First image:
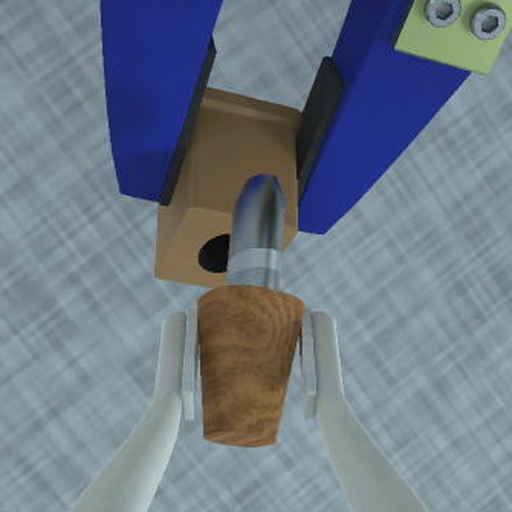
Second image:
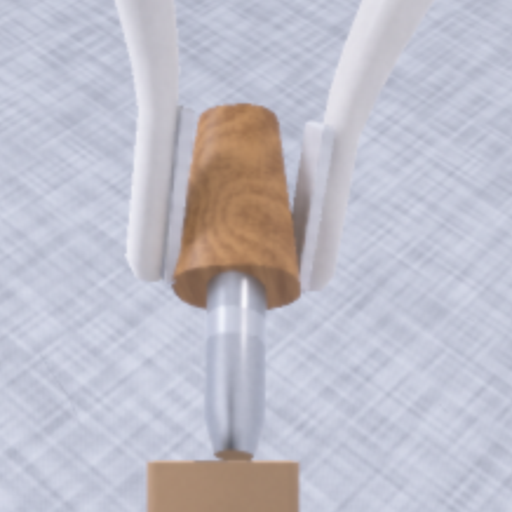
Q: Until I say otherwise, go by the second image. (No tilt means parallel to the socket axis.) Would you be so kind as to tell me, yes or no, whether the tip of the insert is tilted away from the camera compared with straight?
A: No

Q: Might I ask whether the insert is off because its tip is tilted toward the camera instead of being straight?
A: Yes

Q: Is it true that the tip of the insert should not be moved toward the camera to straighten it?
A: Yes

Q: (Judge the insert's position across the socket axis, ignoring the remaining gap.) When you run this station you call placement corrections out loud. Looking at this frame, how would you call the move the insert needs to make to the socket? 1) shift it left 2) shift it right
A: 1

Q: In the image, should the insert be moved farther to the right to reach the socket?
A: No

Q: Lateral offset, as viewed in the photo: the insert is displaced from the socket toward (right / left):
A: Right

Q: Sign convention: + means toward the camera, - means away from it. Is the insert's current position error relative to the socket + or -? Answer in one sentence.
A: The error is +.

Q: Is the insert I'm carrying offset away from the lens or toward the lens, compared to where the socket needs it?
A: It's offset toward the lens.
